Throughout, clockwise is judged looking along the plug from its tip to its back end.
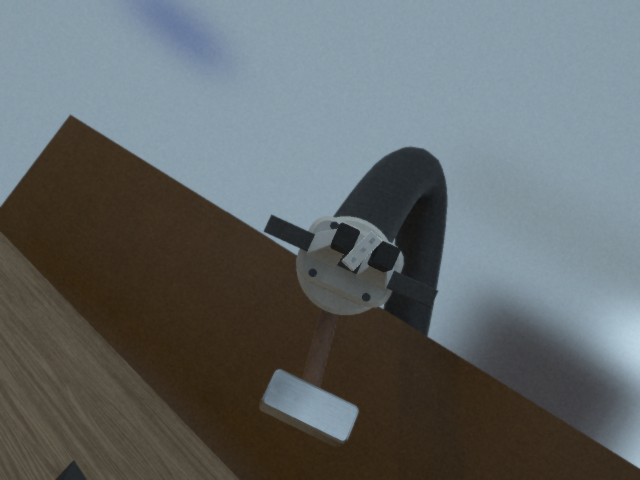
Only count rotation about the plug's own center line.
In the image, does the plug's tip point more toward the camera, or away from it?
toward
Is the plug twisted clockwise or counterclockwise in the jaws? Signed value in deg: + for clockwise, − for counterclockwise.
20
